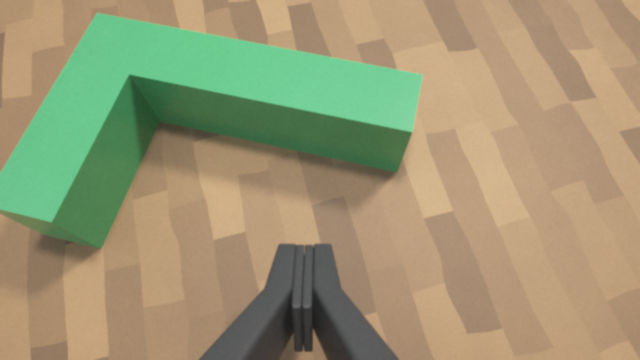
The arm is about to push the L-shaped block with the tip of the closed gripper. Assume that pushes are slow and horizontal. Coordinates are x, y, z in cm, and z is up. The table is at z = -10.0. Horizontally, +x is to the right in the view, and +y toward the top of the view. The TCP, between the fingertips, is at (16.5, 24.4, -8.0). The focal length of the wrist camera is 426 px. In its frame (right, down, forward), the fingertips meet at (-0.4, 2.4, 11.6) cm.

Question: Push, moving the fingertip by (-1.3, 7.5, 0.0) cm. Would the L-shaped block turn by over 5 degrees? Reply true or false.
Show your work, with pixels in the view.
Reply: The push goes from (305, 266) to (271, 49).
In the view, it goes mostly up.
The center of mass is at (200, 112). Projected to the push's height, it's at (195, 101).
The push's line passes right of the center of mass.
Pushing up, right of the center of mass, turns it counterclockwise.
Answer: true
